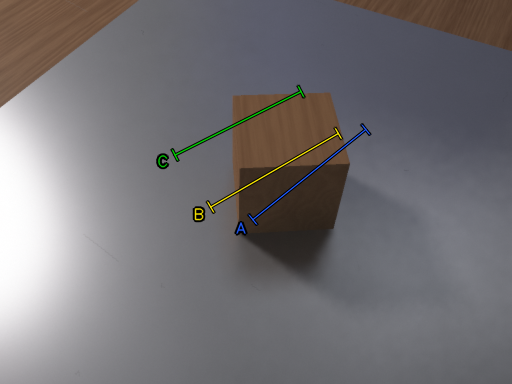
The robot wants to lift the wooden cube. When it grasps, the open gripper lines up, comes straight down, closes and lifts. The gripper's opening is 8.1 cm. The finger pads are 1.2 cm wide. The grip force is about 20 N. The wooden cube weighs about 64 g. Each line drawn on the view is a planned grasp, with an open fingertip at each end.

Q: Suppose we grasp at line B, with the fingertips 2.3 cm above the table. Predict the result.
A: It's held firmly, and lifts cleanly.
